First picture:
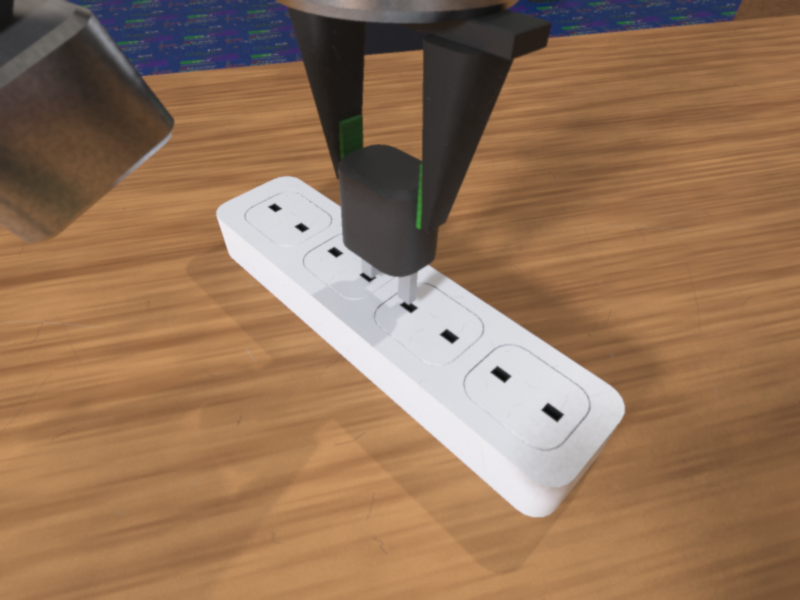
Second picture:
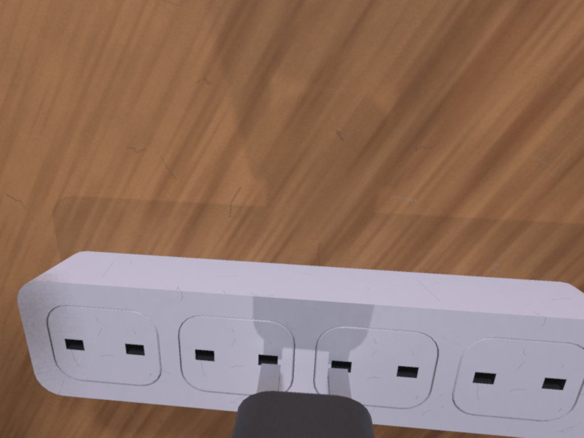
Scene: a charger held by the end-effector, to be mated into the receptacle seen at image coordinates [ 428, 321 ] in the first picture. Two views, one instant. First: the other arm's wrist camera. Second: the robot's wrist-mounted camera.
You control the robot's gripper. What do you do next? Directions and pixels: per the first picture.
Tilt the charger's rear end 4° nearer to the camera, pivoting on its tip. Shift the charger 16.8 mm to the right and 16.4 mm nearer to the camera. Then push it straight in.
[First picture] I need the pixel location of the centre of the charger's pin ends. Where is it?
(387, 286)
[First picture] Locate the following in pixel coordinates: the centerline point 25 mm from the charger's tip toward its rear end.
(388, 237)
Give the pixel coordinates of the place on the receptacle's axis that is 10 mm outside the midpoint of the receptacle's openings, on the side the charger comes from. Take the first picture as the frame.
(429, 303)
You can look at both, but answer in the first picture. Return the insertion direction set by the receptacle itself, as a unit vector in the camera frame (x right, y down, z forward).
[0.00, 0.68, 0.73]
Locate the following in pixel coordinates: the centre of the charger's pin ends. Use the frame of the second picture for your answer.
(304, 369)
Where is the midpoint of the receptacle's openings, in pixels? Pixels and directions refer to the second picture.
(236, 357)
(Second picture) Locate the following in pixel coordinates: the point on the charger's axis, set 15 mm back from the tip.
(303, 409)
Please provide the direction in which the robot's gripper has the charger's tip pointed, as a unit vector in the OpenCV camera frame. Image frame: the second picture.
[0.05, -0.37, 0.93]
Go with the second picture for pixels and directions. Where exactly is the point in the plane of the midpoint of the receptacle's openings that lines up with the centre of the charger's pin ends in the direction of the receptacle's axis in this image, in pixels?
(304, 363)
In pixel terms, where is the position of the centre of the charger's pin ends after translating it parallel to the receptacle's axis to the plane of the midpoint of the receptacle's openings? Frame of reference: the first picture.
(388, 290)
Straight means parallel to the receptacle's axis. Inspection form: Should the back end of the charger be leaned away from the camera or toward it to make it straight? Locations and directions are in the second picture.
The back end should be leaned 4° toward the camera.
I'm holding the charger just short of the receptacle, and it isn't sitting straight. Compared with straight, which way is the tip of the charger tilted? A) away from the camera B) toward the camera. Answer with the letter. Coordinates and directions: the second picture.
B
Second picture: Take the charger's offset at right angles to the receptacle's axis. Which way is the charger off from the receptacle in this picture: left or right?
right
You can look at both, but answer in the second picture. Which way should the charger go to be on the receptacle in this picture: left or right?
left
